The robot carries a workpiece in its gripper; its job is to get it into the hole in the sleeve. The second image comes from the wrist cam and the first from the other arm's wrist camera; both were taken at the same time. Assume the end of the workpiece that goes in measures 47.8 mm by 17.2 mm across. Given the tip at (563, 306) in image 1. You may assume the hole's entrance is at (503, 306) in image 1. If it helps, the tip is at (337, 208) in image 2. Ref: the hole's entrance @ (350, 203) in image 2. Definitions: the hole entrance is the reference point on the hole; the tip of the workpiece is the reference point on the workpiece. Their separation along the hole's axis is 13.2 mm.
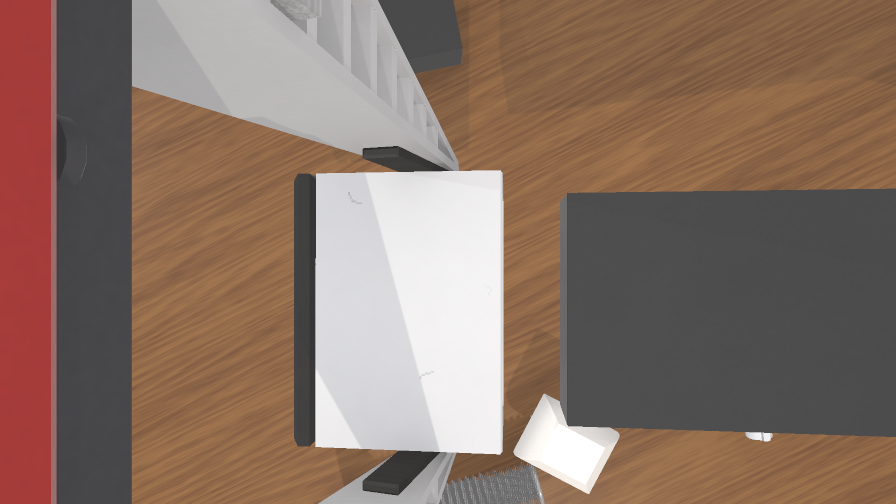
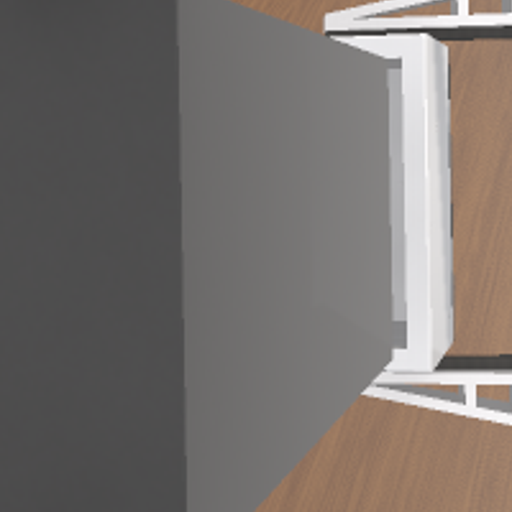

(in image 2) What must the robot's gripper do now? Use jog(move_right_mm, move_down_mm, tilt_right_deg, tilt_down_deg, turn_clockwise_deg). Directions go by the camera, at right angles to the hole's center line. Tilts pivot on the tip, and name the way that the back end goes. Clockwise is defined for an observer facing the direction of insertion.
jog(0.0, -0.3, 0, 0, 0)
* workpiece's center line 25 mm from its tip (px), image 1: (681, 307)
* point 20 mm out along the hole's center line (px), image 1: (595, 307)
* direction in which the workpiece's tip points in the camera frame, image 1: [-0.99, 0.00, 0.12]
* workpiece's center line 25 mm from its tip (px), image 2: (307, 217)
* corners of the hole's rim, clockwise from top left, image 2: (294, 61), (401, 57), (407, 348), (299, 346)
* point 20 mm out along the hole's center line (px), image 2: (329, 209)
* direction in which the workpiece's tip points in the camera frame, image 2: [0.29, -0.01, 0.96]
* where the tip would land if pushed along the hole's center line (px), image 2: (350, 205)
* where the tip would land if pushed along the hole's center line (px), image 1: (503, 305)
